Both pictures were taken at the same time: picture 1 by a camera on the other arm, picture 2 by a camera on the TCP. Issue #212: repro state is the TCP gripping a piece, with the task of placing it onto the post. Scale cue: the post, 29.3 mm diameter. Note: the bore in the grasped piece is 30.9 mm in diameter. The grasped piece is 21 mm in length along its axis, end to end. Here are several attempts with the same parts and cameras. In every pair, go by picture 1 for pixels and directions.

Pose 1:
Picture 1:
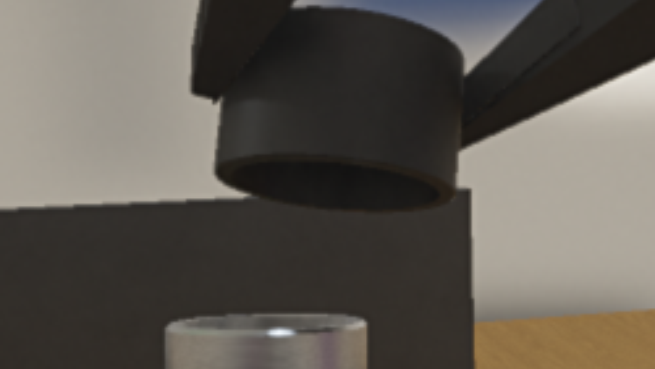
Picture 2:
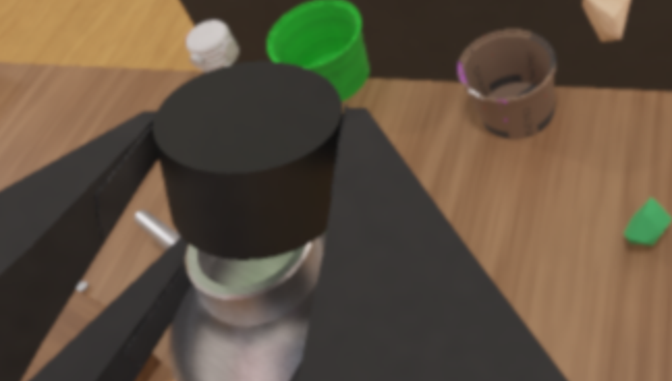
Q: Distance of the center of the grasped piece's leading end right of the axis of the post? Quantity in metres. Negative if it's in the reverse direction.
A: +0.0102

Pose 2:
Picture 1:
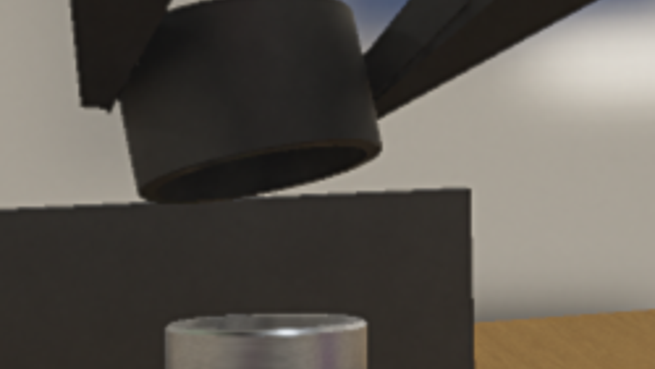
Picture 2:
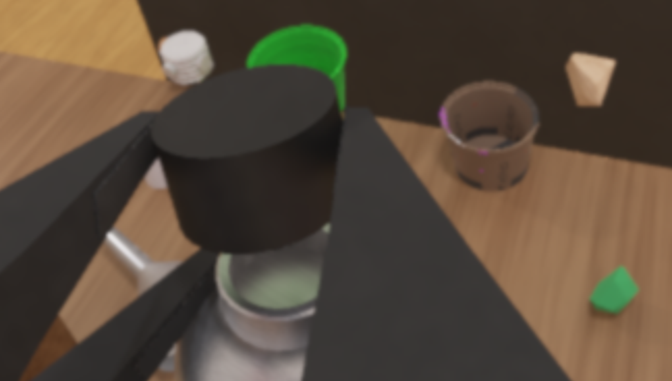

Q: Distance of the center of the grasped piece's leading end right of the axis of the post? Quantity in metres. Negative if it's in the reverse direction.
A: -0.0003
